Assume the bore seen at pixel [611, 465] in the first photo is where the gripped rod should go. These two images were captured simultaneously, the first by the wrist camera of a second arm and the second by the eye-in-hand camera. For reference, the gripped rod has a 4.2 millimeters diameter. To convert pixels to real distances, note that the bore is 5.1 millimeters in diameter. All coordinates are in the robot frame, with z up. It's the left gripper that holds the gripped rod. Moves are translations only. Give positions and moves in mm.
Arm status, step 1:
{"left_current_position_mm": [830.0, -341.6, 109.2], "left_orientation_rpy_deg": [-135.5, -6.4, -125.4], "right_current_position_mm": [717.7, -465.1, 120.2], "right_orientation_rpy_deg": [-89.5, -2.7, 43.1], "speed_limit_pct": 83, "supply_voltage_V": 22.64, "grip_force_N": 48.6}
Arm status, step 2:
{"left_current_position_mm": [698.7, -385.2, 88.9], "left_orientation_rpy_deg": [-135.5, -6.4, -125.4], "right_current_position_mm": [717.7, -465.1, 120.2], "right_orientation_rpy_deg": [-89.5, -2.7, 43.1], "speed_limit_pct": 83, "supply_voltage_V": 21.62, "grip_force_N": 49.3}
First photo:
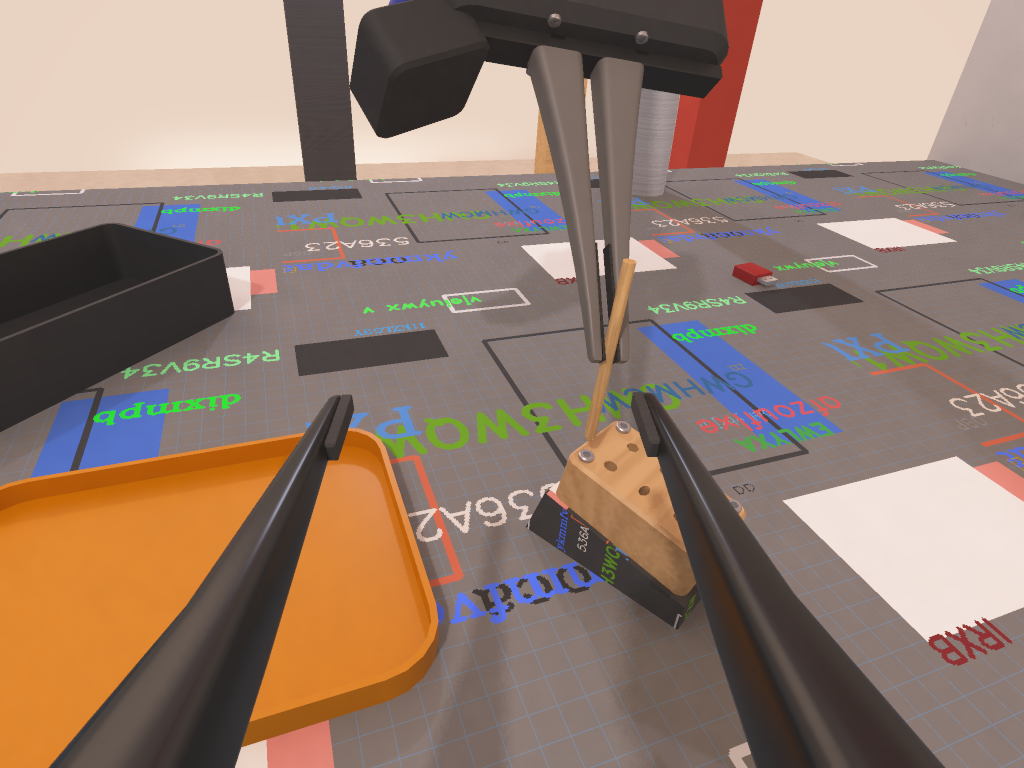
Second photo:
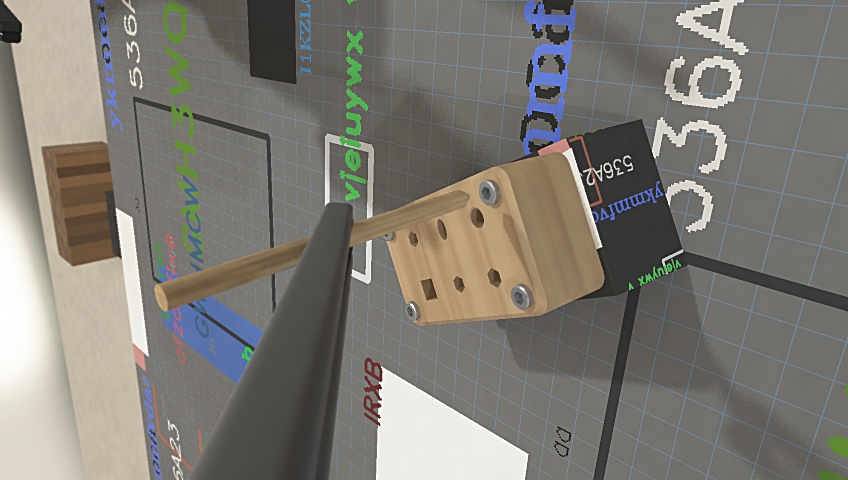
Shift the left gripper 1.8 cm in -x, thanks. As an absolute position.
[680.7, -385.2, 88.9]
